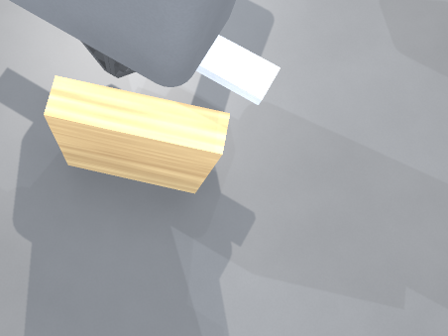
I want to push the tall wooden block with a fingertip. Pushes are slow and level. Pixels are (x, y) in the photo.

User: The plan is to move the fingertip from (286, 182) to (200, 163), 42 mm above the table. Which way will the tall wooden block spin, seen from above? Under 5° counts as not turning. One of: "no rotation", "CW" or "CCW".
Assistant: no rotation
